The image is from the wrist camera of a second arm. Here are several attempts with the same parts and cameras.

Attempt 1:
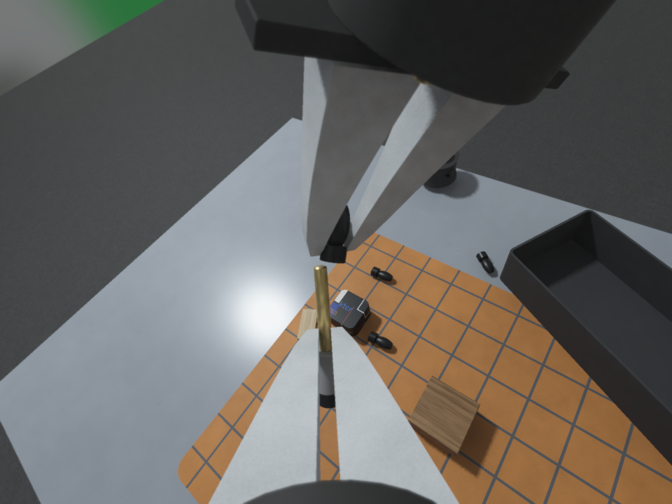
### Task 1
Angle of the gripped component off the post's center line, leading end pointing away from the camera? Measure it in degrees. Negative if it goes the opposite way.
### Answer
-4

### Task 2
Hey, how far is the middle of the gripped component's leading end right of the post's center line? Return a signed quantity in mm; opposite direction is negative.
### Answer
6

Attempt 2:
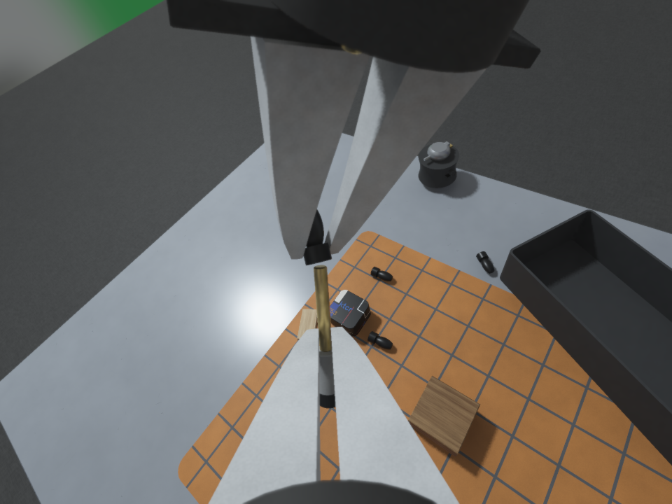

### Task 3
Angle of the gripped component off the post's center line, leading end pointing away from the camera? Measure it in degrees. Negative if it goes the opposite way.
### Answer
-10

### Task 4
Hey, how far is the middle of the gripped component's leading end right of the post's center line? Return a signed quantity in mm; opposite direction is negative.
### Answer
0

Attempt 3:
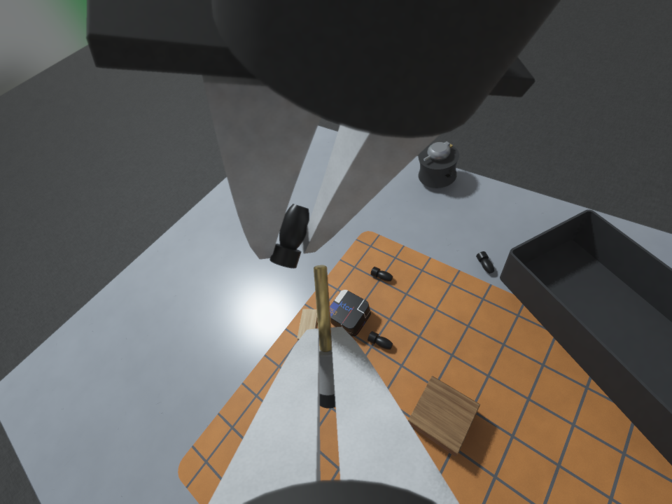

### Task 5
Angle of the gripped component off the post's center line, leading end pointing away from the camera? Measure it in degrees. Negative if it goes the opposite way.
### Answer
-3

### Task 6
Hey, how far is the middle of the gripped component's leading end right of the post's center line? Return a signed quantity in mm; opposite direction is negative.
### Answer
-18

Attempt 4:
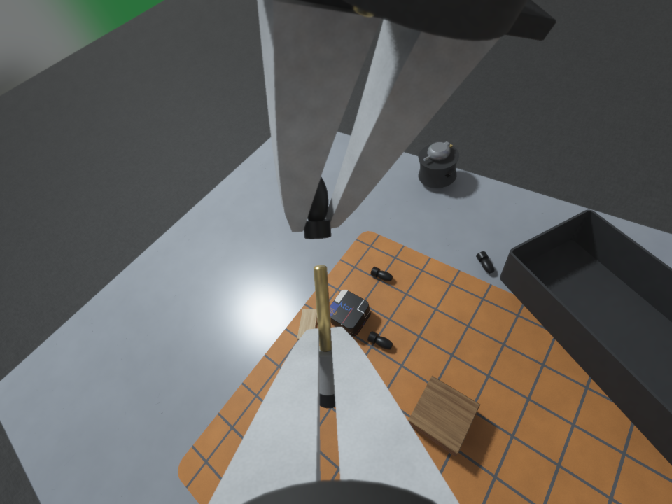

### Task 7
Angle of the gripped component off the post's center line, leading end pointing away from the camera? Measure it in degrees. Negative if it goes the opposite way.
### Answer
0

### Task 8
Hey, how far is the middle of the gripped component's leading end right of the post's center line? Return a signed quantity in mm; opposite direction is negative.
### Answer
0
